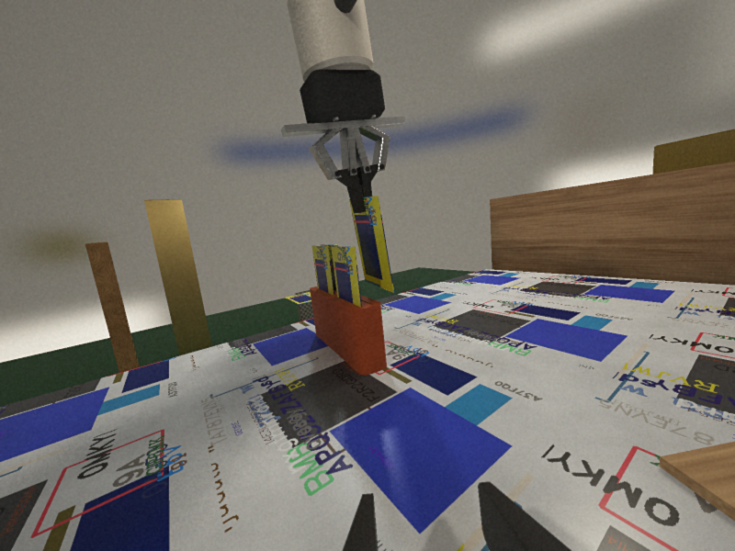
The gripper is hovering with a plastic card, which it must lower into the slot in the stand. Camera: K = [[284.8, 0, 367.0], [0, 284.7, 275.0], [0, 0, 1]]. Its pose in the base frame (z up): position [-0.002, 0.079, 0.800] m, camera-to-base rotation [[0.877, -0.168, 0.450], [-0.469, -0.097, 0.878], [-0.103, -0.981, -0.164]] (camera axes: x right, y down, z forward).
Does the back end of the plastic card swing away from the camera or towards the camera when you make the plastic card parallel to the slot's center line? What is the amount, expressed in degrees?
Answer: 8° away
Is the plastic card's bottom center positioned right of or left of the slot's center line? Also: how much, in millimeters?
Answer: 20.9 mm right
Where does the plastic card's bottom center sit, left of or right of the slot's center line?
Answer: Right
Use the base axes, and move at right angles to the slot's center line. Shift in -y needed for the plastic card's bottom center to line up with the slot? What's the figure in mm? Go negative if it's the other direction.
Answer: -0.6
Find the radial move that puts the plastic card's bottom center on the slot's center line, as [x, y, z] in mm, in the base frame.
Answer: [-23.2, 0.6, 0.0]
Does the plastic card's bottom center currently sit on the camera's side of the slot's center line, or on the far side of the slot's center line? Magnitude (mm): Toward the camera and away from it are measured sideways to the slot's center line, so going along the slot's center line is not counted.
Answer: Hard to tell from this view: somewhere between 6.0 mm to the far side and 22.0 mm to the far side. A closer look or another angle would help.
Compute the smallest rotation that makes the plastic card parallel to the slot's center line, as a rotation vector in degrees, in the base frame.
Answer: [-5, 8, 0]
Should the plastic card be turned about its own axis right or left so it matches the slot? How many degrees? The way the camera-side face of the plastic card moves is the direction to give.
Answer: 0°
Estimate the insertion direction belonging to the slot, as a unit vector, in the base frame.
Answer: [0.00, 0.00, -1.00]
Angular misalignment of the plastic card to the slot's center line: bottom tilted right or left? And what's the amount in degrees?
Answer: 5° right
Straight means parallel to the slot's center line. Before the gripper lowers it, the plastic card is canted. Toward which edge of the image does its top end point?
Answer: Left
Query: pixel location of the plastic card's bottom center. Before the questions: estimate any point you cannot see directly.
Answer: (378, 286)
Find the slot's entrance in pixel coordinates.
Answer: (358, 299)
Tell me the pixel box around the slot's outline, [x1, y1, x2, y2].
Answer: [346, 294, 372, 304]
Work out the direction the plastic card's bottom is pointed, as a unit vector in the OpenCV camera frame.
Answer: [0.18, 0.94, 0.29]
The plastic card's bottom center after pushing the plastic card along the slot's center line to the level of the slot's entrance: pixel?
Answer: (379, 294)
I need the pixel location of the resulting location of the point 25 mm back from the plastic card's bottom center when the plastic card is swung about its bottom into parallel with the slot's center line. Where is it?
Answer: (376, 261)
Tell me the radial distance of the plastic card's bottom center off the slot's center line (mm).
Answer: 23.2
